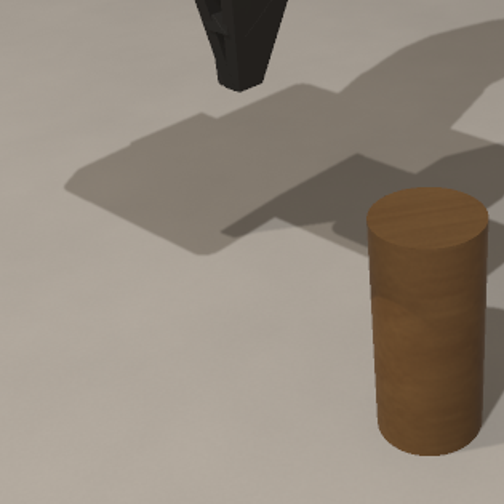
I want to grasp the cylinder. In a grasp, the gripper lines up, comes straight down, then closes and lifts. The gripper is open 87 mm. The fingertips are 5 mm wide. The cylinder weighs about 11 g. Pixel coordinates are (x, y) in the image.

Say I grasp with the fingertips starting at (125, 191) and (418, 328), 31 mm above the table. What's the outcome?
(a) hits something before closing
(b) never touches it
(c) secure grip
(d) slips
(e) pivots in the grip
a
